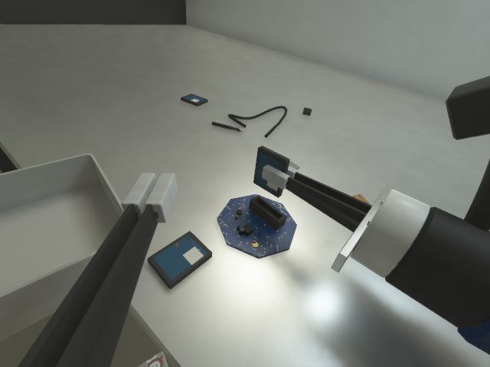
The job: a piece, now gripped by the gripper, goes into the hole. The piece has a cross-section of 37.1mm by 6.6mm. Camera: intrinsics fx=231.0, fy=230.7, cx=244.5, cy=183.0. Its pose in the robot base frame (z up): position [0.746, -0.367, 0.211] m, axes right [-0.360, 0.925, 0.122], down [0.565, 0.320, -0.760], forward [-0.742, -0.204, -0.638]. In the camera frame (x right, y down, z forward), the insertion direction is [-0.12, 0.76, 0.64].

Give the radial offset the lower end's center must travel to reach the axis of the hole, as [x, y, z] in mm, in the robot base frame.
[9.7, 8.1, 0.0]
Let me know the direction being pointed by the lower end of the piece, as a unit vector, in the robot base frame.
[0.02, 0.05, -1.00]
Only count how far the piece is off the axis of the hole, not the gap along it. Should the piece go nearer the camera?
Yes
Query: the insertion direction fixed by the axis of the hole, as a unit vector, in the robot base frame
[0.00, 0.00, -1.00]
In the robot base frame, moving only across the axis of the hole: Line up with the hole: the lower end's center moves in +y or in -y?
+y
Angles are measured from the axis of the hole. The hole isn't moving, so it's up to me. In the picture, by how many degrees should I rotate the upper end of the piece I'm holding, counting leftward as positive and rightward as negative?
-3°
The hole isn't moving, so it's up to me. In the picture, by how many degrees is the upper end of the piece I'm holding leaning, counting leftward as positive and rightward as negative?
3°
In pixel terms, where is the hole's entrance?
(268, 207)
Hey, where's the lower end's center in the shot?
(266, 189)
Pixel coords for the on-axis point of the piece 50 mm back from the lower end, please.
(273, 152)
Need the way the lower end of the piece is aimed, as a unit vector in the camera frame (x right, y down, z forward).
[-0.08, 0.79, 0.61]
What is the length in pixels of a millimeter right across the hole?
0.9
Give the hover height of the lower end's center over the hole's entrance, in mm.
18 mm
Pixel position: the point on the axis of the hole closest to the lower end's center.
(271, 197)
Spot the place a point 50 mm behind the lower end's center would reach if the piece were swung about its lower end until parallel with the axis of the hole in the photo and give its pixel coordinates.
(275, 153)
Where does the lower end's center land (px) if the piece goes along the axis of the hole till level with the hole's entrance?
(264, 200)
